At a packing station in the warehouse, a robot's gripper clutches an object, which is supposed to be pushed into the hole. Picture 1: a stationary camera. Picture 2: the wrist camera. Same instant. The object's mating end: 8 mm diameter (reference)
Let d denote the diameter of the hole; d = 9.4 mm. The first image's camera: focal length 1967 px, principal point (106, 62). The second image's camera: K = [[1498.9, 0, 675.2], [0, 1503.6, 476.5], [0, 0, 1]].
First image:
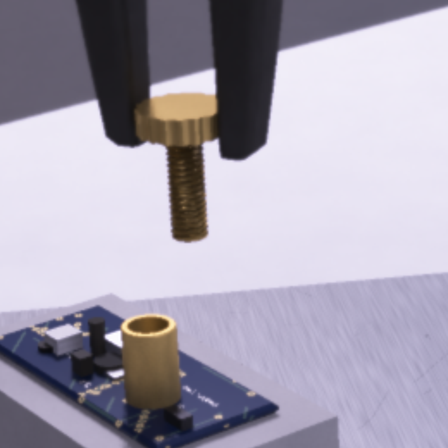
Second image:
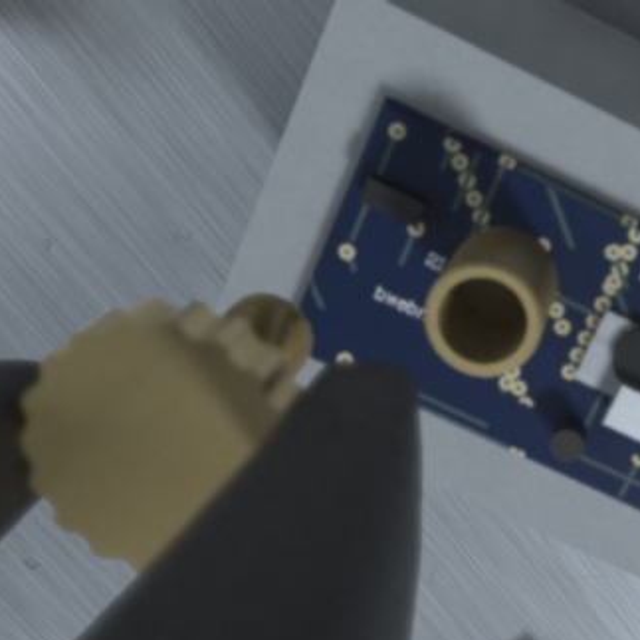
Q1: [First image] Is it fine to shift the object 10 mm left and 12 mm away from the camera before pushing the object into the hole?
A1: Yes. It's already straight, so go ahead.
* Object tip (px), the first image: (189, 236)
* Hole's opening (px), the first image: (148, 325)
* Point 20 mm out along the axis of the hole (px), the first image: (142, 238)
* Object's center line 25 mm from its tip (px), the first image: (182, 120)
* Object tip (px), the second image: (268, 336)
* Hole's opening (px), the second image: (482, 321)
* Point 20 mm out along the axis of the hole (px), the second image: (451, 382)
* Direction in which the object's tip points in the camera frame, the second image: [0.02, -0.37, 0.93]
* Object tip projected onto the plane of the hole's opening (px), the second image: (335, 266)
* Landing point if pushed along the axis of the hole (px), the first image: (196, 346)
